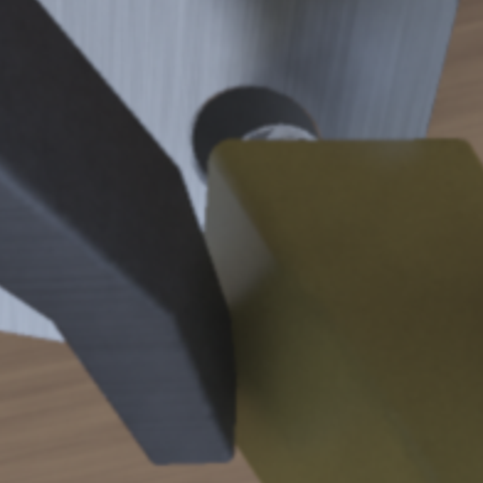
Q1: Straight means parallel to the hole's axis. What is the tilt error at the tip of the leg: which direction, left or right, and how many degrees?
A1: Left, 22°
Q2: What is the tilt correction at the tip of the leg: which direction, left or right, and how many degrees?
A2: Right, 22°
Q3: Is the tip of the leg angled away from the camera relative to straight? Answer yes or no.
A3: yes
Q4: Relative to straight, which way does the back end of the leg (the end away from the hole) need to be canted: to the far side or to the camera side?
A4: Far side
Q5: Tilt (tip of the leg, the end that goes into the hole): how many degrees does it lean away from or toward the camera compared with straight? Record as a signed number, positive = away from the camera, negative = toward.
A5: 7°
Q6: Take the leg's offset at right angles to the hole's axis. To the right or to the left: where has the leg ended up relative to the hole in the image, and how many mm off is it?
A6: To the right, 2.7 mm
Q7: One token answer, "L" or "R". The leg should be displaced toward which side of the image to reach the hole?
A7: L
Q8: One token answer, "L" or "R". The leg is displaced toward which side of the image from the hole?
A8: R
